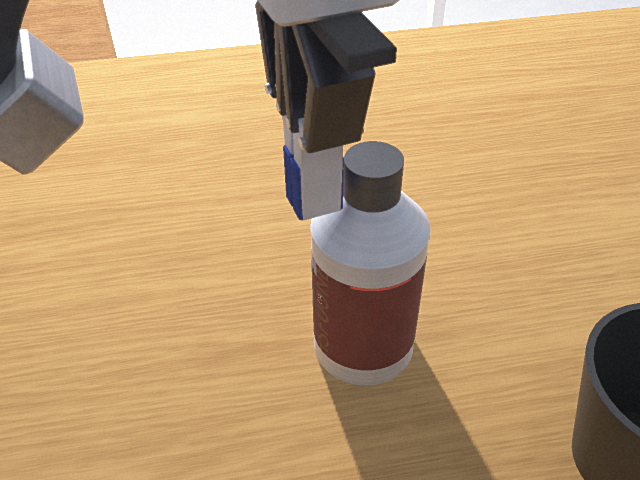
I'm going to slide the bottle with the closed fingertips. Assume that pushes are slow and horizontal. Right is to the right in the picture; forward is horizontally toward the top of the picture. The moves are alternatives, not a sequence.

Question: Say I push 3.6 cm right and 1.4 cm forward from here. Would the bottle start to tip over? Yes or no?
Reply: Yes

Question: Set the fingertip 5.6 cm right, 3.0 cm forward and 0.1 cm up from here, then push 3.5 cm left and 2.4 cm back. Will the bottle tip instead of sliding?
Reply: Yes

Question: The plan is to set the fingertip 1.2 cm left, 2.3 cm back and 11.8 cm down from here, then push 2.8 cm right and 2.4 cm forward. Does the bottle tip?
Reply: No

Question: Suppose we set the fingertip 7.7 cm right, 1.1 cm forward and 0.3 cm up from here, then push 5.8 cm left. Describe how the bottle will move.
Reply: It starts to tip over.

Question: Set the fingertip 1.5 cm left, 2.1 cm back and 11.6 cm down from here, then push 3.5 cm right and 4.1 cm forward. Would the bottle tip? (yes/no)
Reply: no
